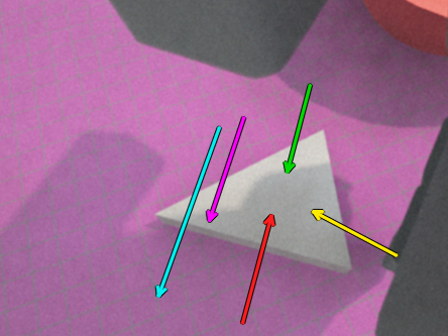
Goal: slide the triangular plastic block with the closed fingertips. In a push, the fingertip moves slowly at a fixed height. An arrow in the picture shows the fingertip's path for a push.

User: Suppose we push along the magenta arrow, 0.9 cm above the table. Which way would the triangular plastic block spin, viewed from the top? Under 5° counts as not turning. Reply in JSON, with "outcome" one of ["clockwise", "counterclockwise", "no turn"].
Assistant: {"outcome": "counterclockwise"}
